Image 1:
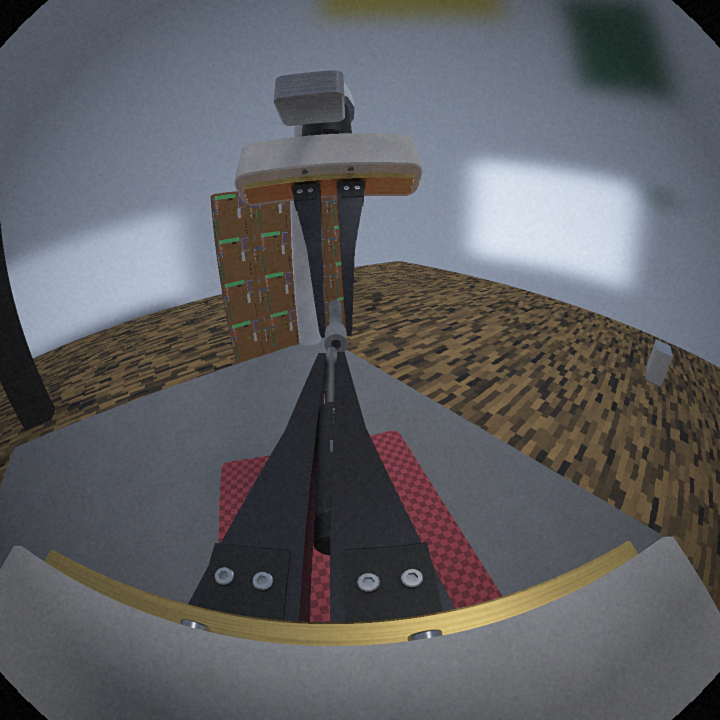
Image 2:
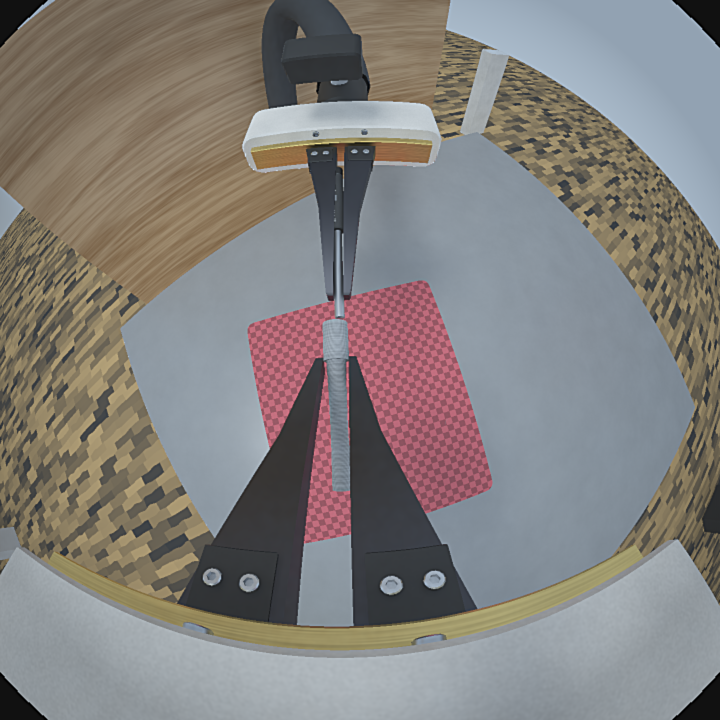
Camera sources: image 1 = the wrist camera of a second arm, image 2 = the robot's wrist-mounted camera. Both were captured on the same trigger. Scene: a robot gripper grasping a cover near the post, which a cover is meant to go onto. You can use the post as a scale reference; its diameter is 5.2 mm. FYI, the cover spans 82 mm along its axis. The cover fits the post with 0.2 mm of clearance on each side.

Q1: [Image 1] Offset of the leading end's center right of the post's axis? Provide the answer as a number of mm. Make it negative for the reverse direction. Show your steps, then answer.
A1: Leading end at (336, 344), post at (331, 350)
Gap along the axis ≈ 2.8 mm
Pushed straight on, it lands at (336, 346)
Its miss has a component of 4.3 px right
Scale that way ≈ 1.88 px/mm
Offset = 4.3 / 1.88 = 2.3 mm
Final answer: 2.3
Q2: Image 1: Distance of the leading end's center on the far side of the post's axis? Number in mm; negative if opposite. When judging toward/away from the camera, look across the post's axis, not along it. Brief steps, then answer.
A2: Image 1: leading end at (336, 344), post at (331, 350)
Image 2: leading end at (335, 323), post at (339, 319)
Let g be the gap along the axis, d the offset away from image 1's camera, and s the offset to the right in image 1
s ≈ 2.3 mm
In image 1 it looks 3.4 mm out along the axis: 0.4 g - 0.92 d + 0.02 s = 3.4
In image 2 it looks 1.9 mm out along the axis: 0.94 g + 0.34 d + 0.04 s = 1.9
Solving: g = 2.8 mm, d = -2.4 mm
Final answer: -2.4
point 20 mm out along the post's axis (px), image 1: (331, 337)
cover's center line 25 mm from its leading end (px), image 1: (335, 329)
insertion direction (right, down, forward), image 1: [0.08, 0.42, -0.90]
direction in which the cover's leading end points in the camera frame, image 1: [0.08, 0.42, -0.90]
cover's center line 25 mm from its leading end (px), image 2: (336, 371)
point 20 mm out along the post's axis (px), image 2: (341, 356)
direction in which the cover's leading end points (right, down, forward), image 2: [-0.05, -0.98, 0.20]
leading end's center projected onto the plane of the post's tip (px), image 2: (334, 317)
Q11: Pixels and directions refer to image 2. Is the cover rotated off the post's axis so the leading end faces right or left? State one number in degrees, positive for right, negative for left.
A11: 0
